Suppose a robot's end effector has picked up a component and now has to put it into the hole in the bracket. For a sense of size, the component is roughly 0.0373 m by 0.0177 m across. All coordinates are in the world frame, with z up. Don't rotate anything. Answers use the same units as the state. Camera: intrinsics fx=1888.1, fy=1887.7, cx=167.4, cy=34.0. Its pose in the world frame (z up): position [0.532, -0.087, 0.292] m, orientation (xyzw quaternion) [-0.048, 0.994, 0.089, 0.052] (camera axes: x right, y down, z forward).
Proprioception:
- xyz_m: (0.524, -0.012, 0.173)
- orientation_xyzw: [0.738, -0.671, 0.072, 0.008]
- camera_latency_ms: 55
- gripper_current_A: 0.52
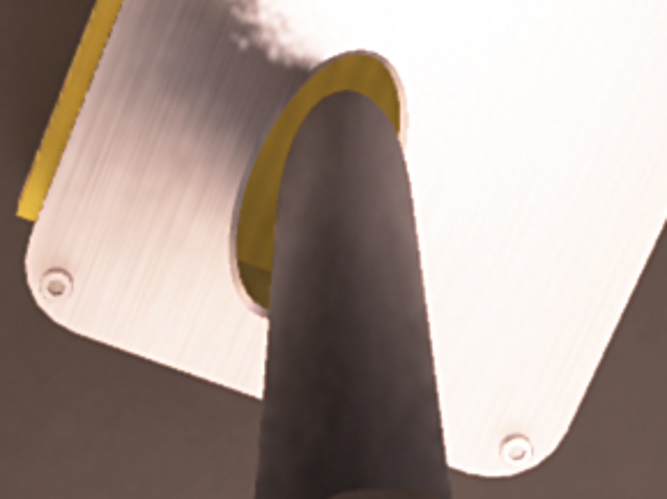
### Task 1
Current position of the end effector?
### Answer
(0.524, -0.012, 0.173)
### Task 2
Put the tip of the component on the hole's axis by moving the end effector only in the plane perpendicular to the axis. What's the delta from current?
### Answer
(0.003, -0.003, 0.001)
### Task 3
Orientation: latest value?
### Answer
[0.738, -0.671, 0.072, 0.008]
